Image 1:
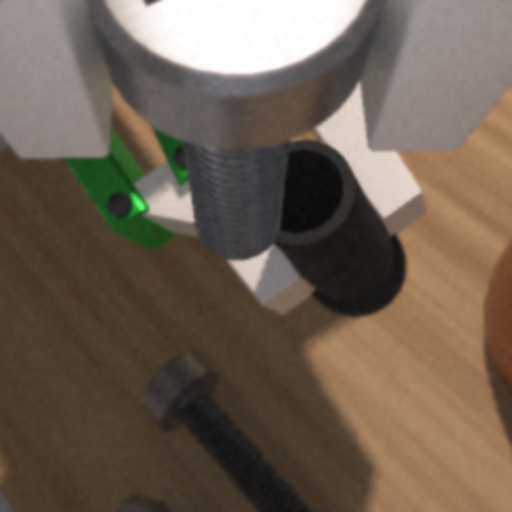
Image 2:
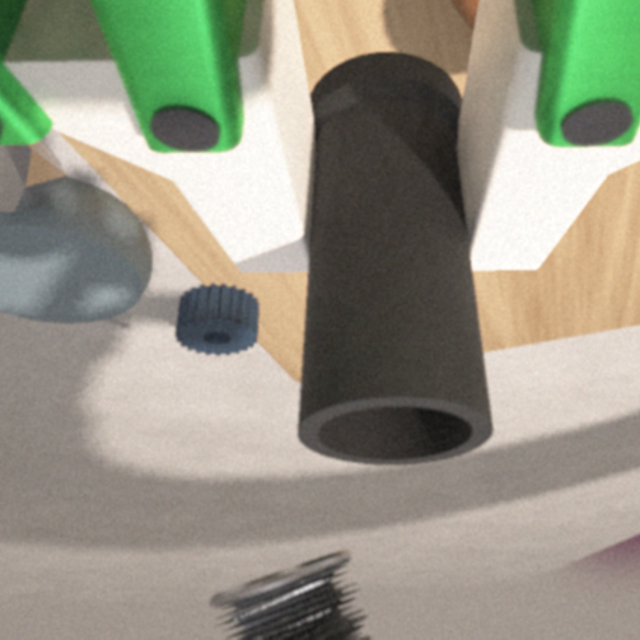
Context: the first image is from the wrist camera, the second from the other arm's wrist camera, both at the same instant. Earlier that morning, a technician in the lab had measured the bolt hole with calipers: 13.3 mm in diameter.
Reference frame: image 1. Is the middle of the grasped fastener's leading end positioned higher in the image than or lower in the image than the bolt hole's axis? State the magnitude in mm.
lower, 7.3 mm

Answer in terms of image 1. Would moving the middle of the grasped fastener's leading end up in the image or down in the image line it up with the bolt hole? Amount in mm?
up, 7.3 mm

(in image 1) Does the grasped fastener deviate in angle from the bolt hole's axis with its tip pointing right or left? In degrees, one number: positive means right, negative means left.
-19

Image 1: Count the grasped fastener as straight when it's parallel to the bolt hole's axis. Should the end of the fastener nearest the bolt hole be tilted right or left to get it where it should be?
right
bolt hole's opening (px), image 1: (299, 190)
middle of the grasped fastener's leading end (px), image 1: (236, 220)
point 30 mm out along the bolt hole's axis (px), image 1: (232, 99)
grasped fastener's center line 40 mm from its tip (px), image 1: (235, 70)
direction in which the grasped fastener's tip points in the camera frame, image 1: [0.04, 0.49, 0.87]
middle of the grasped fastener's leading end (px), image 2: (281, 571)
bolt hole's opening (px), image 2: (395, 435)
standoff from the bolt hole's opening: 9.7 mm
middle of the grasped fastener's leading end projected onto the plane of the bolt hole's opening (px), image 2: (290, 449)
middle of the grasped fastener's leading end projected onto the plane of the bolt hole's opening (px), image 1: (258, 242)

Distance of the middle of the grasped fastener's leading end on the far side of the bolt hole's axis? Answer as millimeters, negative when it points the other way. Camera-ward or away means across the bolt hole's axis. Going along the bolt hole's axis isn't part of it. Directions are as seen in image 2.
3.7

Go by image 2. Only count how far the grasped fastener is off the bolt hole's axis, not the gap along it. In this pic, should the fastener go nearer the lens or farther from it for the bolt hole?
Nearer
